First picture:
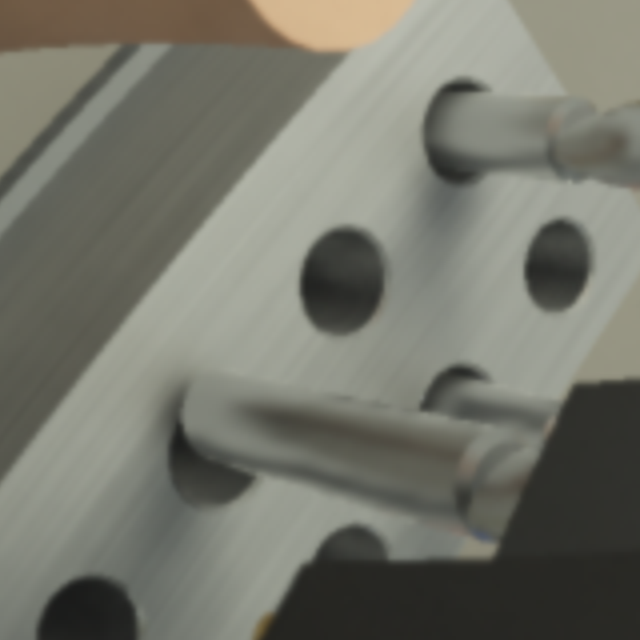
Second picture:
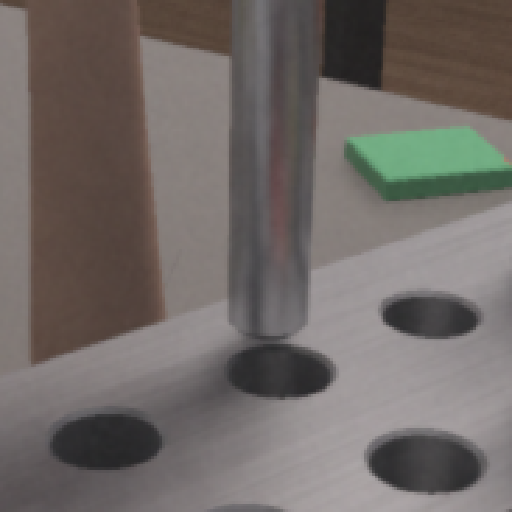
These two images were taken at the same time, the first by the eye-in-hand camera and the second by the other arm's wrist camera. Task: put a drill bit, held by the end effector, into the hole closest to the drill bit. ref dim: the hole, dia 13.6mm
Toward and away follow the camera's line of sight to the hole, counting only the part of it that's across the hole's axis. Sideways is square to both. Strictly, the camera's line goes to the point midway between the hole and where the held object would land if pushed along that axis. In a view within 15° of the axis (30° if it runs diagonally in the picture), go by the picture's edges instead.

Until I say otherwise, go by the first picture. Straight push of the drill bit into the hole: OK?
Not yet. Swing the drill bit's back end 3° down in the image, pivoting on its leading end. Shift the drill bit 0.0042 m down in the image and 0.0046 m away from the camera. Then guide it straight in.
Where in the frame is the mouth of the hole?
(220, 453)
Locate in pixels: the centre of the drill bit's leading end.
(216, 413)
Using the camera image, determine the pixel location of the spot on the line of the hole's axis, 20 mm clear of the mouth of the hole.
(313, 491)
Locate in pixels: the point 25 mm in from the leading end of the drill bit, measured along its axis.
(339, 446)
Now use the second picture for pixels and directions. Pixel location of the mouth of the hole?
(280, 370)
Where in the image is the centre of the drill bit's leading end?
(267, 326)
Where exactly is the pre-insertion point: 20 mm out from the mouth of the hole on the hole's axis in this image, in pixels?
(284, 229)
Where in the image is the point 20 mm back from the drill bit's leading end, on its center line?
(272, 181)
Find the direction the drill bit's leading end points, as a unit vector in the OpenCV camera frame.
[-0.03, 0.85, 0.53]
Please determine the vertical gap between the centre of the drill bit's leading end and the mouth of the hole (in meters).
0.0034 m
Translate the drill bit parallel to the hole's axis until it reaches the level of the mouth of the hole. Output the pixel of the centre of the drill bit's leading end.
(267, 348)
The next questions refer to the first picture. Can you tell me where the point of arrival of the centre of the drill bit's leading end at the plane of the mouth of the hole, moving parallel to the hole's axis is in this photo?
(202, 408)
